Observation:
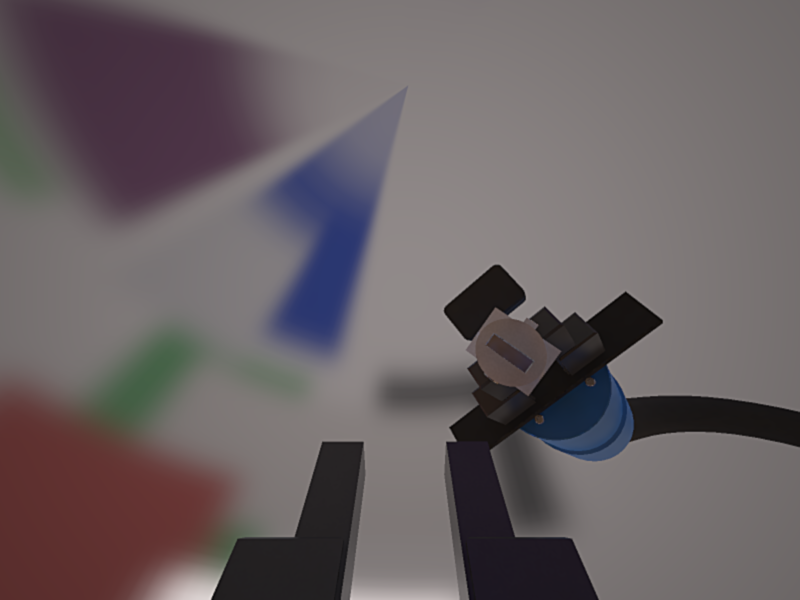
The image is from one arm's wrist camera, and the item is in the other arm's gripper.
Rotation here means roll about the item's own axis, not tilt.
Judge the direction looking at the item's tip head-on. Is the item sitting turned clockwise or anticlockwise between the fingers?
Anticlockwise
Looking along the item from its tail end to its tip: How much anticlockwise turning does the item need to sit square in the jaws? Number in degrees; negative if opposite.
+15.2
